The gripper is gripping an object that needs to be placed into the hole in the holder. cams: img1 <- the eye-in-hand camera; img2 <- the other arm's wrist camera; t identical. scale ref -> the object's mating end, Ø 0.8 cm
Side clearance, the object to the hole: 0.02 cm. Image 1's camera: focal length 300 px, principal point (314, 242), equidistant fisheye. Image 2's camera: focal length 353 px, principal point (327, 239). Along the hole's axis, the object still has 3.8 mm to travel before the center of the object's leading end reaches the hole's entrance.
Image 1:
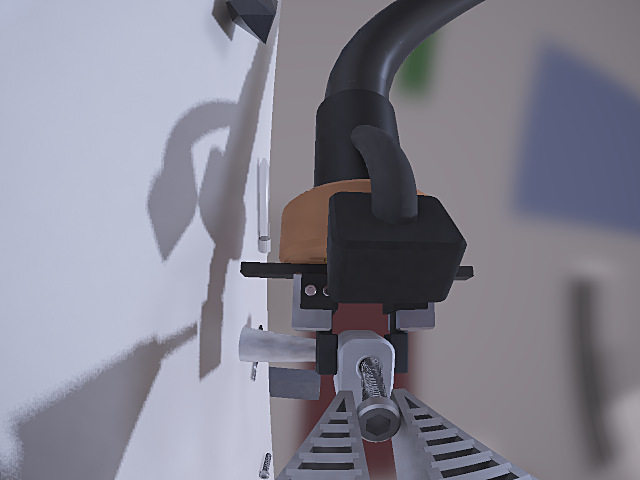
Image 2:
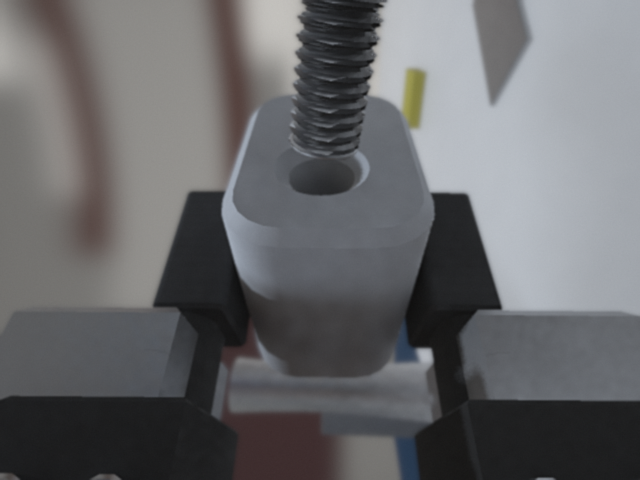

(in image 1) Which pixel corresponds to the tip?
(370, 366)

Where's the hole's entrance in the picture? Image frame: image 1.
(369, 367)

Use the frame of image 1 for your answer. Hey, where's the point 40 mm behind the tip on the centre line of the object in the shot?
(376, 410)

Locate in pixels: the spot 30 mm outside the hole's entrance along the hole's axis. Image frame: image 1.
(384, 389)

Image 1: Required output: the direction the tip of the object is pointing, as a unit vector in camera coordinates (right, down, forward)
[0.13, 0.07, 0.99]

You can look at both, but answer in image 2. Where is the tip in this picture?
(323, 145)

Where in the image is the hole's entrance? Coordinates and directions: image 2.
(321, 165)

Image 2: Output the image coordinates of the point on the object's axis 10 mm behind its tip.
(336, 46)

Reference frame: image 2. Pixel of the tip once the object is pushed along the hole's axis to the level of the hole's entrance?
(323, 173)

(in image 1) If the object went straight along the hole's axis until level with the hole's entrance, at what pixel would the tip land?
(368, 364)

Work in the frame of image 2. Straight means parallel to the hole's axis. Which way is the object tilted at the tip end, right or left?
Left

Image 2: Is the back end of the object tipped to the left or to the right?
right

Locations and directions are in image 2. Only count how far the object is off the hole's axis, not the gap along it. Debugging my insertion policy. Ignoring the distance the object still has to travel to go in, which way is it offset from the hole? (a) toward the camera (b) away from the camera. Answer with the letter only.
a

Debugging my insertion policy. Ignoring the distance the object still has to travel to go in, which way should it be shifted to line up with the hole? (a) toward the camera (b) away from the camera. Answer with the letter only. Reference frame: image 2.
b

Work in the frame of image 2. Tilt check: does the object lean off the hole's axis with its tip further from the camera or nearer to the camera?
nearer

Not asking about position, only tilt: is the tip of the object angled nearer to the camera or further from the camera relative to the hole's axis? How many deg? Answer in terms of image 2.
nearer, 5°
